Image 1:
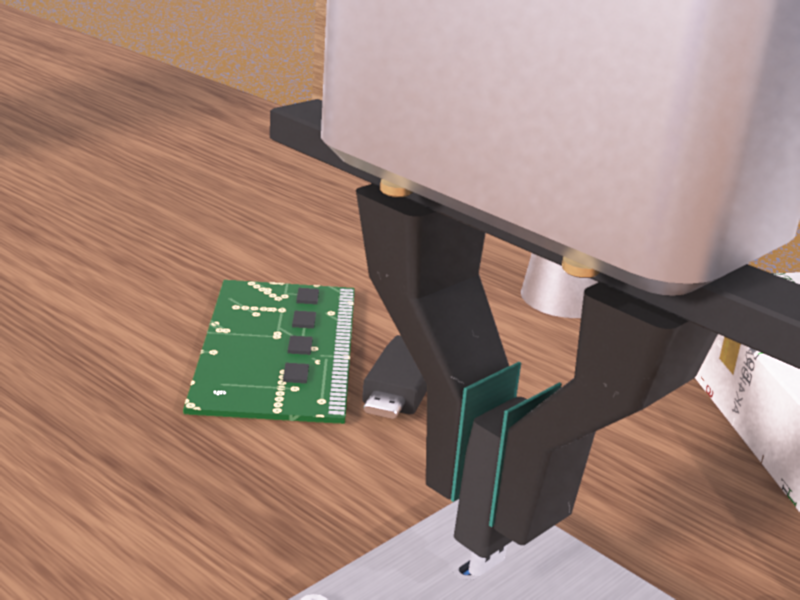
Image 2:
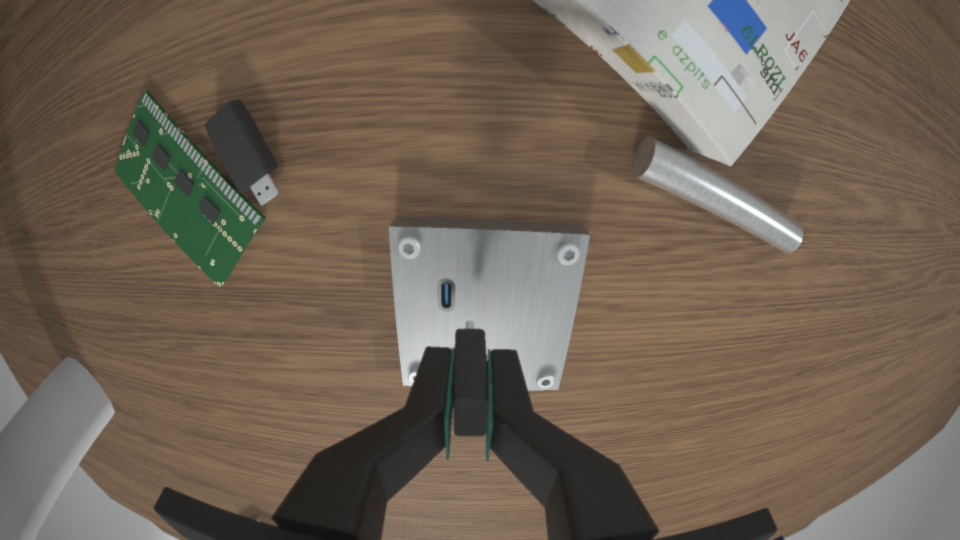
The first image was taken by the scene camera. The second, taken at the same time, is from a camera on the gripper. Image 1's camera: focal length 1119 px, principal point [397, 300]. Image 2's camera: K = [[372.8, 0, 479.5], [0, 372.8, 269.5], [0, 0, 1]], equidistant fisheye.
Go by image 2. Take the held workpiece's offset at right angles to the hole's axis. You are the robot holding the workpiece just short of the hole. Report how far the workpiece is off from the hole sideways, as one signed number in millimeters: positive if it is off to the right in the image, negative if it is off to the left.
+7.5 mm
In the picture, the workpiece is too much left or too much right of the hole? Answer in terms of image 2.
Too much right
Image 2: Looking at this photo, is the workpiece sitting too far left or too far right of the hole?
It's sitting too far right.
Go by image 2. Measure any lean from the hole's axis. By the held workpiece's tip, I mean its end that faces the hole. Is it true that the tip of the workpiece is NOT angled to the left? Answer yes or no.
no
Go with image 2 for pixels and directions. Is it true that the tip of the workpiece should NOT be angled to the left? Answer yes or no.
yes
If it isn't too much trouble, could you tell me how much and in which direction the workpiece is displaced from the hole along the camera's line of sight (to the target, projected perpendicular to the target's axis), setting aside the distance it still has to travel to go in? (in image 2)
6.2 mm away from the camera
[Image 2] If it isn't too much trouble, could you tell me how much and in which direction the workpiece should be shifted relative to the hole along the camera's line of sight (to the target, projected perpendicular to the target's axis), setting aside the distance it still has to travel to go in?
6.2 mm toward the camera
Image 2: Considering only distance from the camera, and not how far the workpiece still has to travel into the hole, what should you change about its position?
Move it closer to the camera
